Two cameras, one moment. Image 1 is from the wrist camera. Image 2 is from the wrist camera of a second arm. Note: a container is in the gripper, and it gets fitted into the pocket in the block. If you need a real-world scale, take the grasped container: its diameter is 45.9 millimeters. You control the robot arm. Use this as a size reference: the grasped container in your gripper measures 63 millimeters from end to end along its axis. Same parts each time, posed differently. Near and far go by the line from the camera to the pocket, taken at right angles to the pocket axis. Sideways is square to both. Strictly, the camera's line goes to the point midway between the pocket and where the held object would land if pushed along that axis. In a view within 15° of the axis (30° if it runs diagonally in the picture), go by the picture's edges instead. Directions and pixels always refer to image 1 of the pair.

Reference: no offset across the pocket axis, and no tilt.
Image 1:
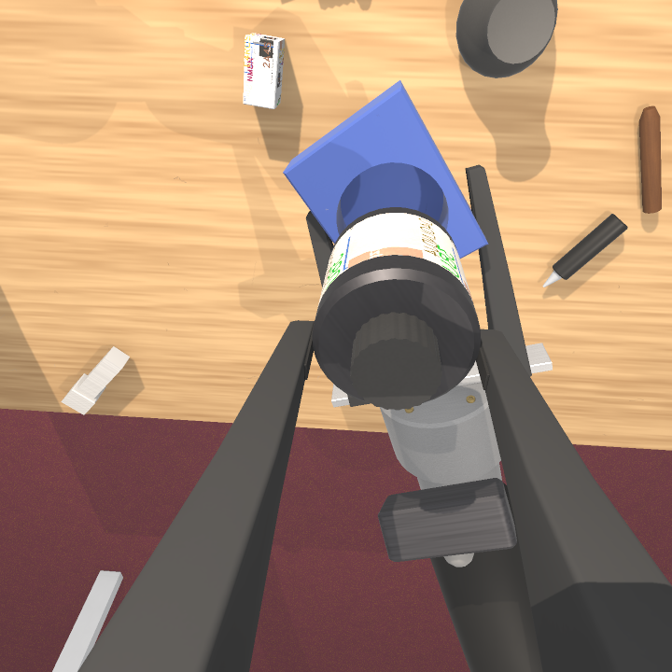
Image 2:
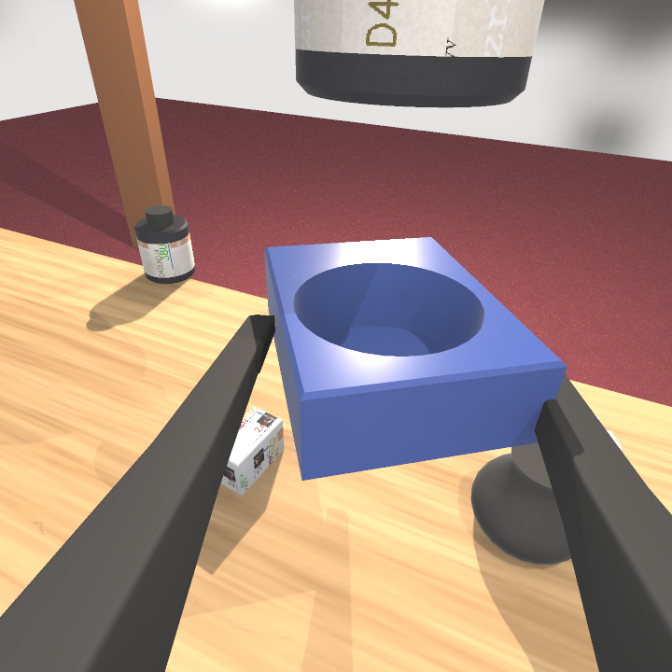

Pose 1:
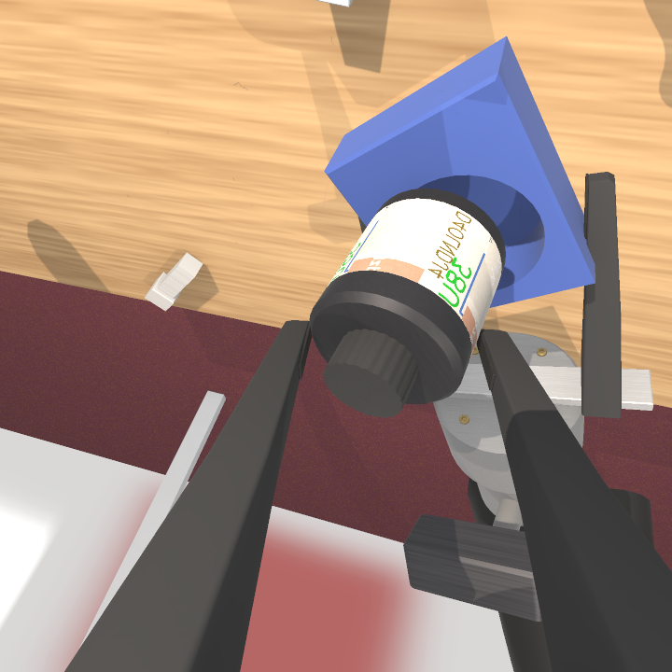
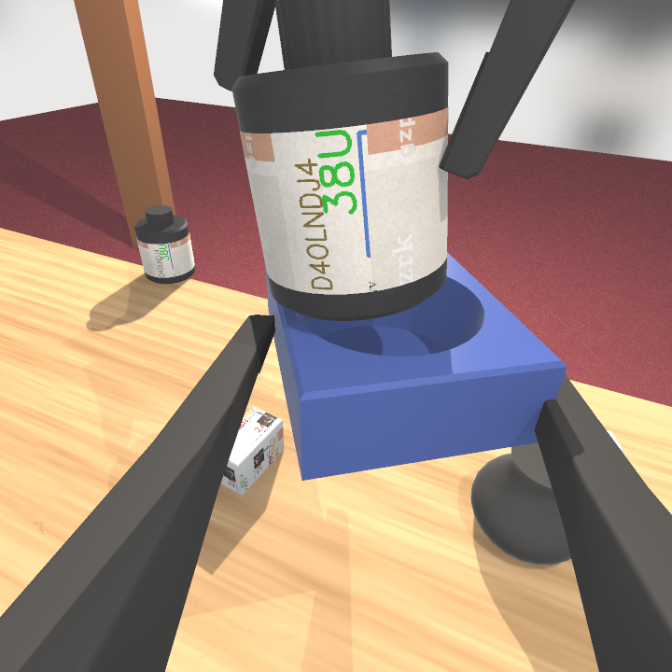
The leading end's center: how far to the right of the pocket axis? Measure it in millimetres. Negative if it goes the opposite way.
-8
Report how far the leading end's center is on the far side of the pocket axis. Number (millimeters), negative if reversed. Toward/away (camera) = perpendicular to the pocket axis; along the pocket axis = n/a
1
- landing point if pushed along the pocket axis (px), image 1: (438, 238)
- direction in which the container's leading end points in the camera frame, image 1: [0.43, -0.72, 0.54]

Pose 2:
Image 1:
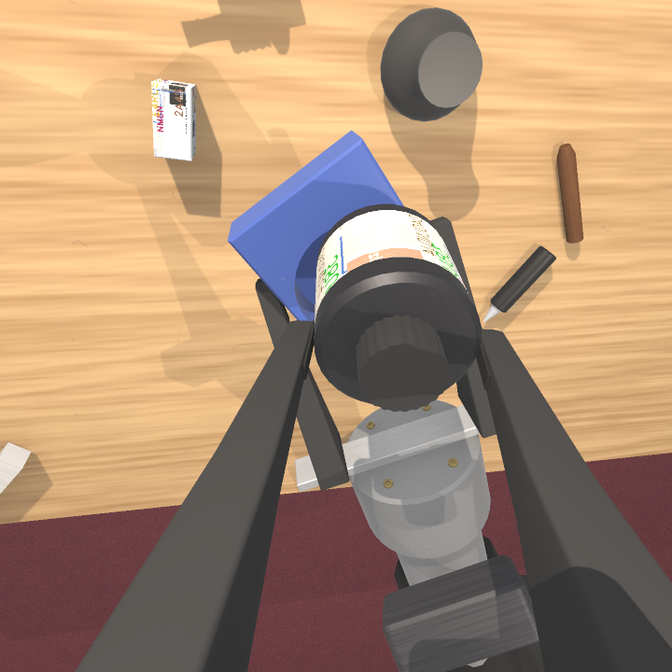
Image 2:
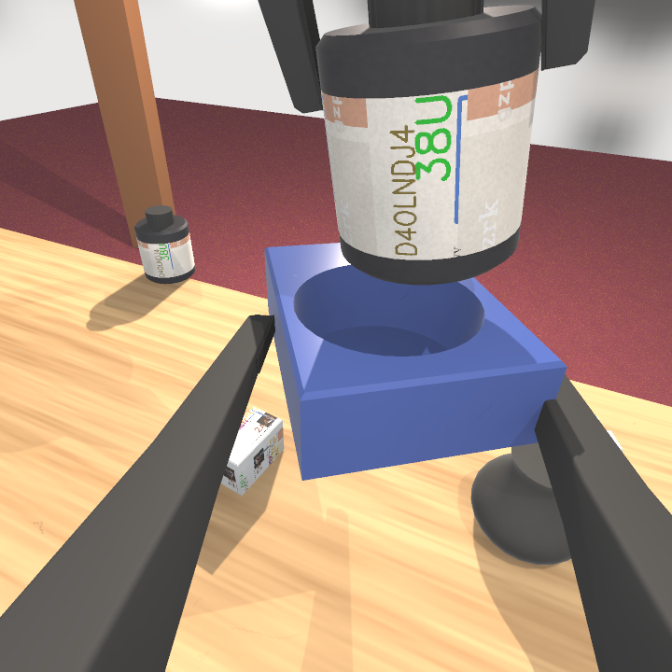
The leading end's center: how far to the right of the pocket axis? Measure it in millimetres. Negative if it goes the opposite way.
11
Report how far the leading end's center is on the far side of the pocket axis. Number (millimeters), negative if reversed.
-9
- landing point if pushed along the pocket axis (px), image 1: (374, 252)
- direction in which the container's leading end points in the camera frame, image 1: [-0.02, -0.59, 0.81]

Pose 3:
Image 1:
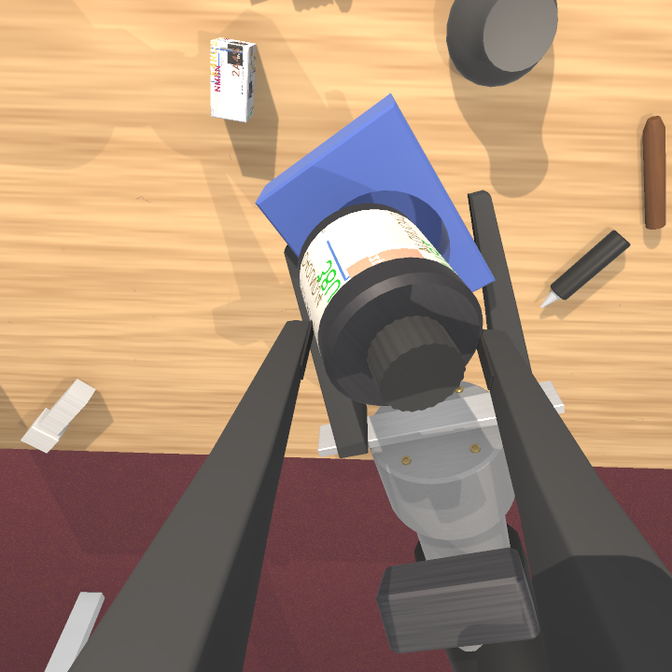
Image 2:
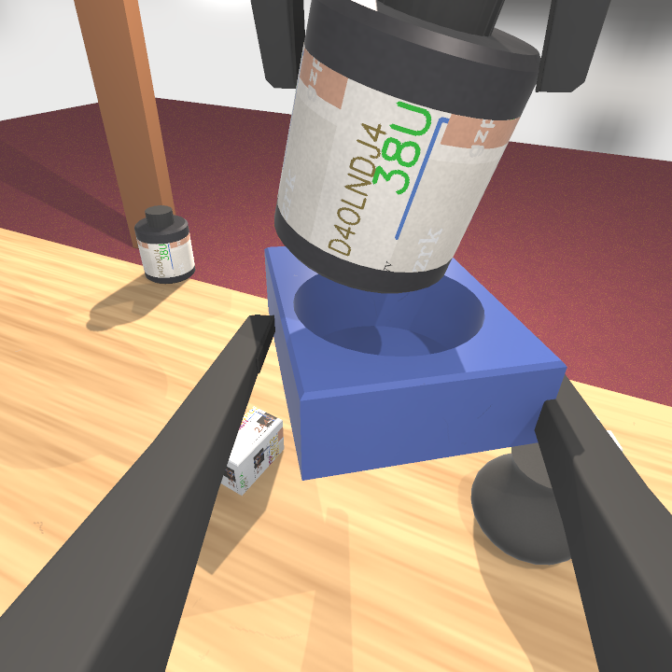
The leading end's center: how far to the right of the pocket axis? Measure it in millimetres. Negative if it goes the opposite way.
-9
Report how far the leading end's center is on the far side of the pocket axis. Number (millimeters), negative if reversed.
-4
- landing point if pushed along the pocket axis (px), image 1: (360, 248)
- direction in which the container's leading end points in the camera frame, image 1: [-0.22, -0.59, 0.78]
